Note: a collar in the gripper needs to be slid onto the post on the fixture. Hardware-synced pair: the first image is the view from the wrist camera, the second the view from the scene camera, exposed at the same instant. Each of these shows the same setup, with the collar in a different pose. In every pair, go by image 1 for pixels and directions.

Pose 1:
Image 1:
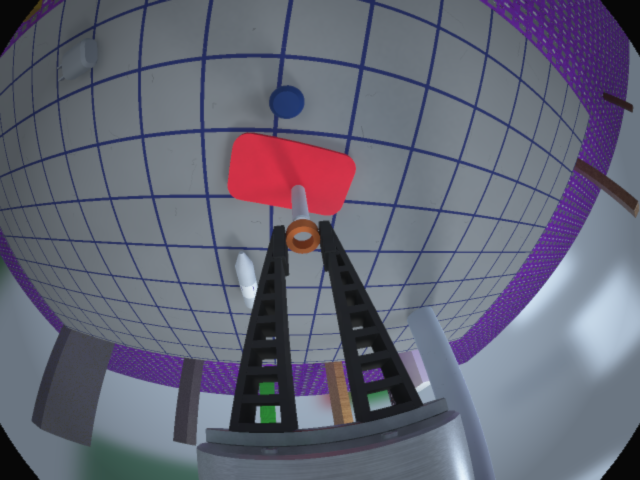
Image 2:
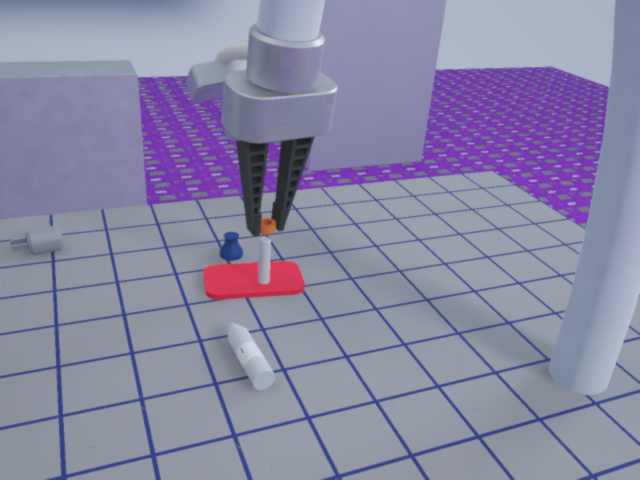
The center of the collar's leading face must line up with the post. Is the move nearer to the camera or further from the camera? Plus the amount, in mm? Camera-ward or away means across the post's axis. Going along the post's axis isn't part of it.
0 mm
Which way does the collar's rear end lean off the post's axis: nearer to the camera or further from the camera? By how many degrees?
0°
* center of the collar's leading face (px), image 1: [302, 232]
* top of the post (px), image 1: [301, 223]

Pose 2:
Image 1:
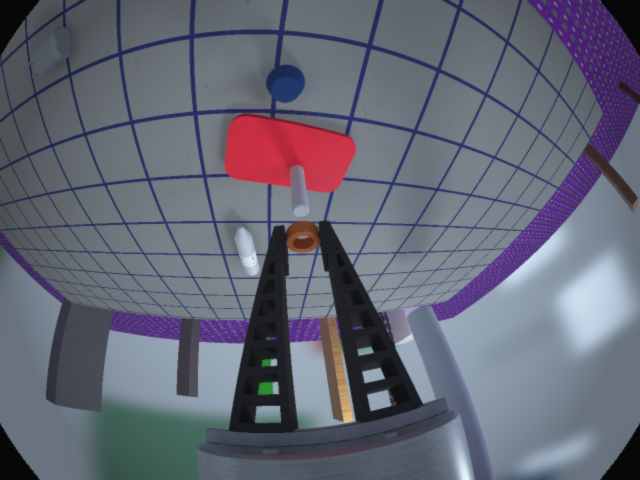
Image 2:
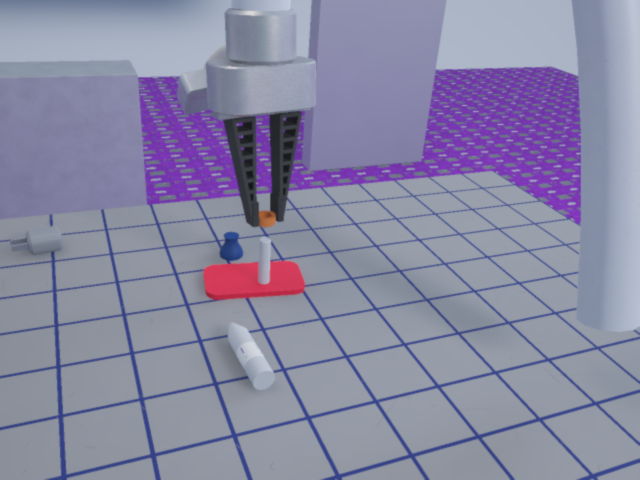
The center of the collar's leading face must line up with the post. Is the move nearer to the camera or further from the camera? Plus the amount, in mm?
0 mm
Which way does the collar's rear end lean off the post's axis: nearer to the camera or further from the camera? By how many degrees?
0°
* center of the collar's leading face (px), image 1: [302, 232]
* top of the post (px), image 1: [300, 211]

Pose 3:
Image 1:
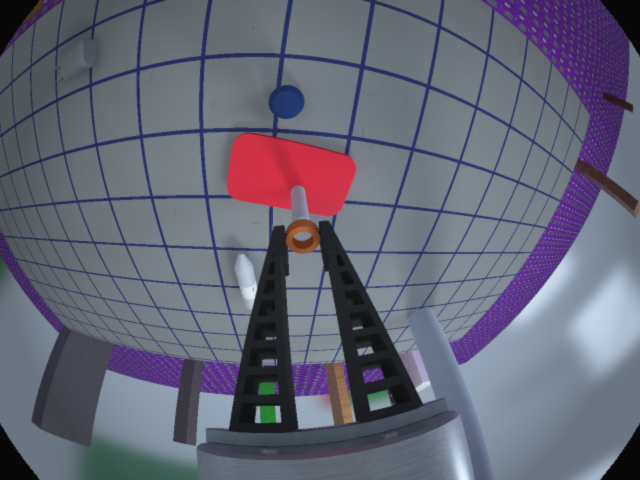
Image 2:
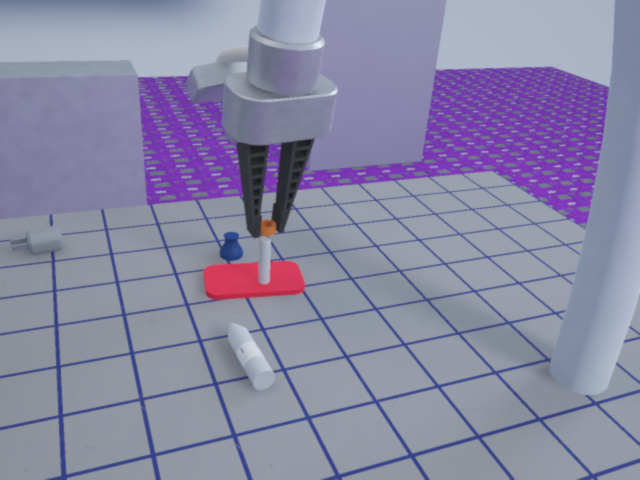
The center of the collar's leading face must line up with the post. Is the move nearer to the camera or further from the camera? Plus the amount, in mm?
0 mm
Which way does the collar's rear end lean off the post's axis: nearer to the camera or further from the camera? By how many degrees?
0°
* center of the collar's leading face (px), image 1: [302, 232]
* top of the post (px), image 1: [301, 224]

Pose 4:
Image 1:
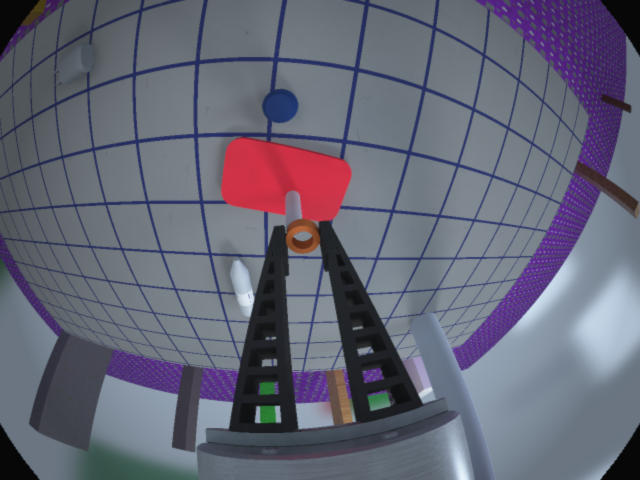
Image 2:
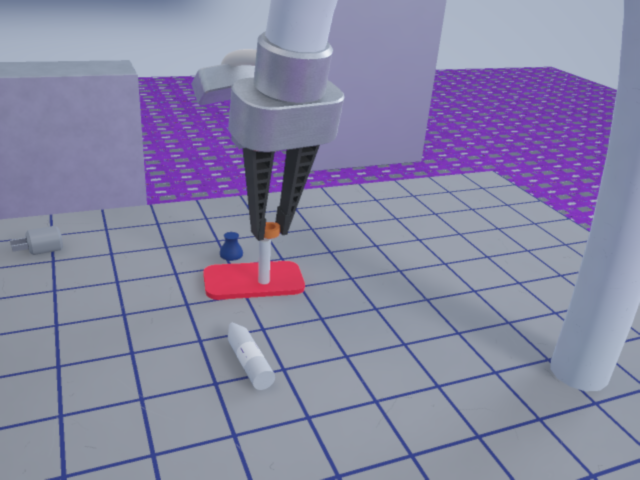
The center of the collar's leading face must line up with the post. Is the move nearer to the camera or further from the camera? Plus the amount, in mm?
0 mm
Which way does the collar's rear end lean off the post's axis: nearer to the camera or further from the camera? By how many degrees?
0°
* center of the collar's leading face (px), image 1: [302, 232]
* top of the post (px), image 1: [294, 229]
